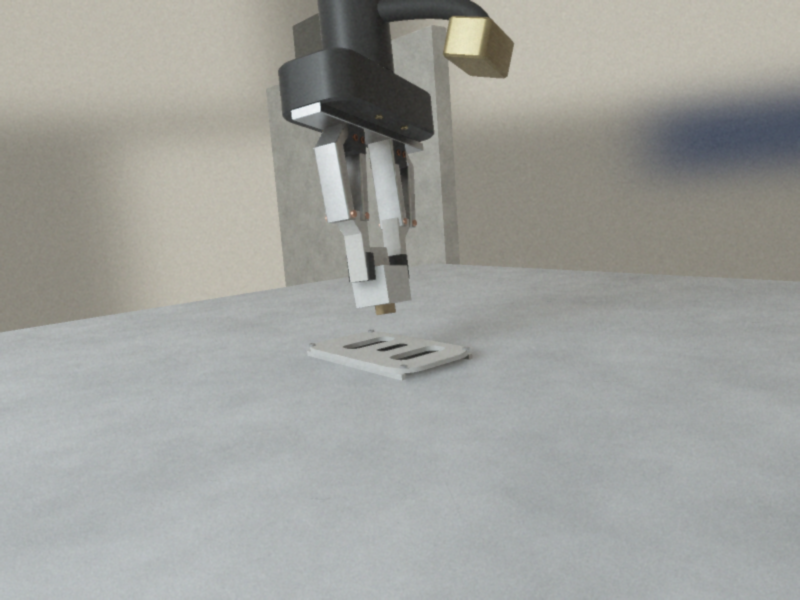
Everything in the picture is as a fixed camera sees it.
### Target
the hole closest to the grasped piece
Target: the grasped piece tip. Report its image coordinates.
(386, 313)
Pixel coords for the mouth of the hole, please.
(392, 347)
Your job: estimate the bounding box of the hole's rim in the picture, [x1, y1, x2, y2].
[376, 343, 407, 351]
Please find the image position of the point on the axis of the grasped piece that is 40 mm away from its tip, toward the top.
(377, 255)
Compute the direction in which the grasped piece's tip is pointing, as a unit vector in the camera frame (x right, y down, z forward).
[0.16, 0.99, -0.03]
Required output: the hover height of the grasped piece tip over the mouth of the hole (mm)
22.4 mm
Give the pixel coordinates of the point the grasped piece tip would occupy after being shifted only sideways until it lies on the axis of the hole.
(389, 314)
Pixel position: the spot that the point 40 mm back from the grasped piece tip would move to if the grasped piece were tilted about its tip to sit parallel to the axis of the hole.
(381, 254)
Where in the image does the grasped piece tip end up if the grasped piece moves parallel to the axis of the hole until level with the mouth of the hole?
(388, 346)
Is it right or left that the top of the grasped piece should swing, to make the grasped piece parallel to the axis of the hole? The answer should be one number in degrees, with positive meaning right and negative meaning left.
5
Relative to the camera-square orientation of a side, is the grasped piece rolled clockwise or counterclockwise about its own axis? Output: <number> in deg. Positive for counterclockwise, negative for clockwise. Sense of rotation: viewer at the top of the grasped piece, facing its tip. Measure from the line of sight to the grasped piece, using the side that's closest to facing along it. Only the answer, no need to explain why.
-26
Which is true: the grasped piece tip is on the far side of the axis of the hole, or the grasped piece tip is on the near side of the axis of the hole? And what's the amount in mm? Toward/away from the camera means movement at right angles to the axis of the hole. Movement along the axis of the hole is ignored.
Can't tell exactly from this view: somewhere between 2.0 mm to the near side and 11.0 mm to the far side. I'd look again from closer, or from another side.
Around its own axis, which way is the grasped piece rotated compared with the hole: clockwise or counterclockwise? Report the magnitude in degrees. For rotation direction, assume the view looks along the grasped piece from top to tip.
Counterclockwise, 26 degrees
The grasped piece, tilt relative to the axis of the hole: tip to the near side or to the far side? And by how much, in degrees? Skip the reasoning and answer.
Near side, 11 degrees
